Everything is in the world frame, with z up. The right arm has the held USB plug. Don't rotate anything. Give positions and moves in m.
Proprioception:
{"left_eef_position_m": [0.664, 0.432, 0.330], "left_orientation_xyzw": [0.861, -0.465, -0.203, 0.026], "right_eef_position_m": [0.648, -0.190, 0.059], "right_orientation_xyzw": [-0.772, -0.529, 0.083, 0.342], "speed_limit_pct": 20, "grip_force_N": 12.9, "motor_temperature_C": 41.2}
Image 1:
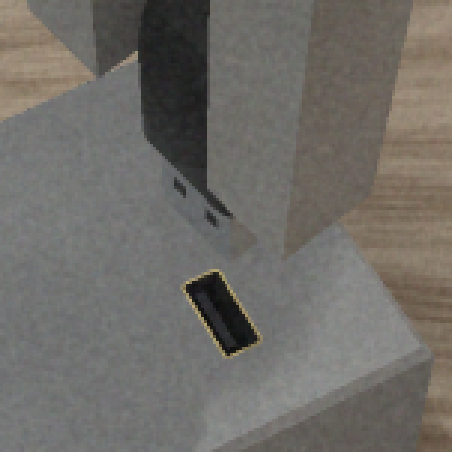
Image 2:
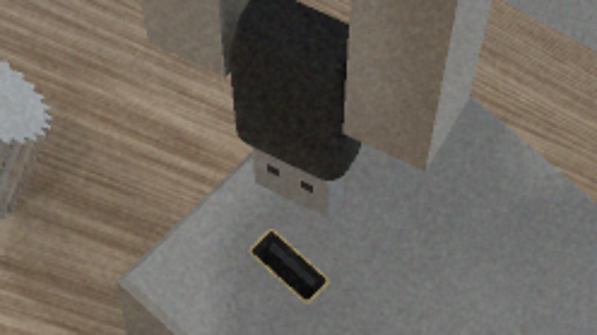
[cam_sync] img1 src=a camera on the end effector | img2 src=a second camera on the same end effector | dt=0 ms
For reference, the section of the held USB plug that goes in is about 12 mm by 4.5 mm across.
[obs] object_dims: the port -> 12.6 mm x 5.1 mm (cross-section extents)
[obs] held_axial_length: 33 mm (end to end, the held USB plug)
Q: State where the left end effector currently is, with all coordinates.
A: [0.664, 0.432, 0.330]

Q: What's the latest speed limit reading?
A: 20%

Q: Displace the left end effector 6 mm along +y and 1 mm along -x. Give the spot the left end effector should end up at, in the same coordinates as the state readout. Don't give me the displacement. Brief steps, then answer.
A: Now at [0.664, 0.432, 0.330]
Move by [-0.001, 0.006, 0.000]
x: 0.664 - 0.001 = 0.663
y: 0.432 + 0.006 = 0.438
z: 0.330 + 0.000 = 0.330
Answer: [0.663, 0.438, 0.330]
